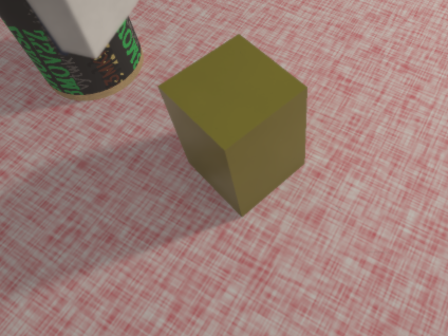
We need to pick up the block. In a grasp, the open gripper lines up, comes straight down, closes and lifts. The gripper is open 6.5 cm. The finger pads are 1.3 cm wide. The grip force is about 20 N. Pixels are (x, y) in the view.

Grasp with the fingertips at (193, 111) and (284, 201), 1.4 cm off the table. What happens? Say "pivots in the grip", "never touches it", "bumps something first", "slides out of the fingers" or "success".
success
